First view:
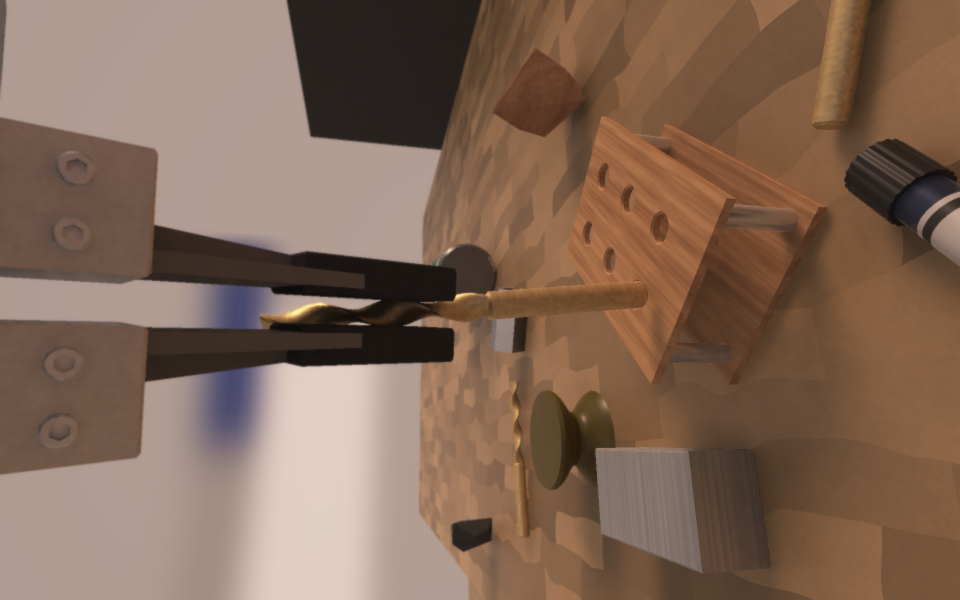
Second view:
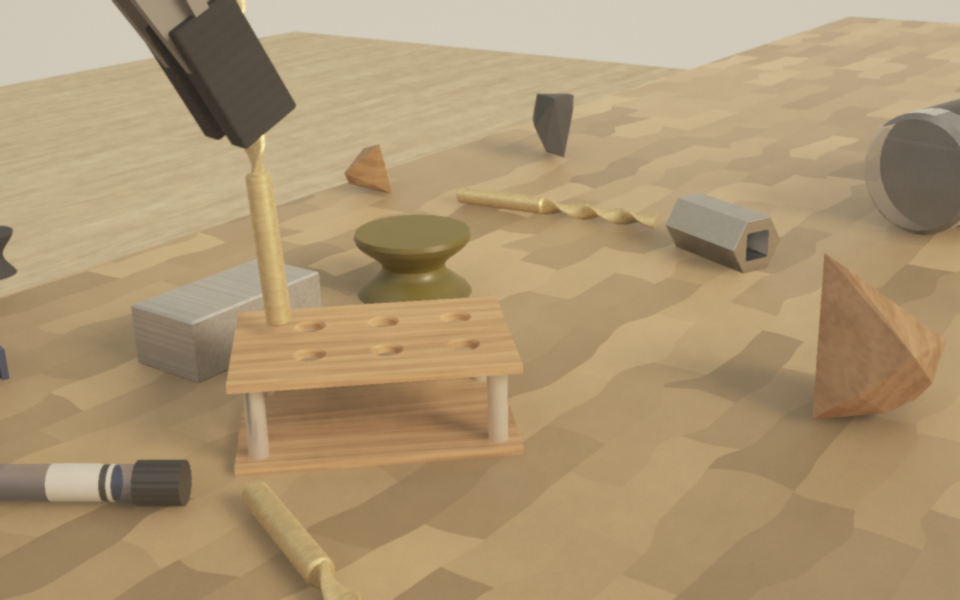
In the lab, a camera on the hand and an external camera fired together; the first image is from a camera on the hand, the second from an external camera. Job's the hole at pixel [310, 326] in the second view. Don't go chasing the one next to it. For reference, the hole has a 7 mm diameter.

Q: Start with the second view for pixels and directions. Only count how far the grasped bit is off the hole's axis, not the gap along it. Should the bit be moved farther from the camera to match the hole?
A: Yes

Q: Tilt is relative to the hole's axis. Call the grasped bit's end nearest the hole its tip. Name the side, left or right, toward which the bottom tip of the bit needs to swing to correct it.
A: left

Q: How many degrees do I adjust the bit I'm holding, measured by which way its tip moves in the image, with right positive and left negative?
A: -3°

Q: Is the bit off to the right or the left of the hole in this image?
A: The left

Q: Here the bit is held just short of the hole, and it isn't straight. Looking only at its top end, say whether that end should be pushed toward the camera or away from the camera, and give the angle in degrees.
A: Toward the camera, 5°
